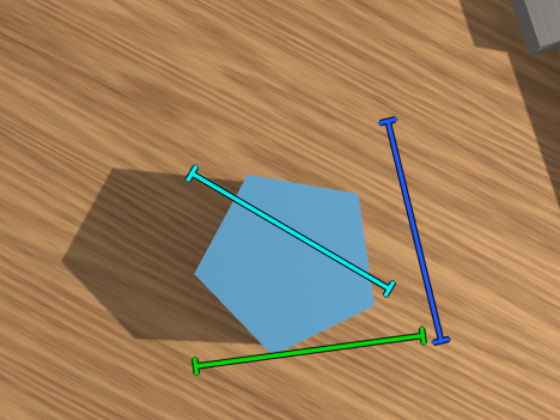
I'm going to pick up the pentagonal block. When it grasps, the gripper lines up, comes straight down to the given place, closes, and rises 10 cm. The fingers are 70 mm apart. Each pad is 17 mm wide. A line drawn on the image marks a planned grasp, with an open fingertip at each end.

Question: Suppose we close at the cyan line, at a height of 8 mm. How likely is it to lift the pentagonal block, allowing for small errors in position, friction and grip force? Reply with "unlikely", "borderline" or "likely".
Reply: likely
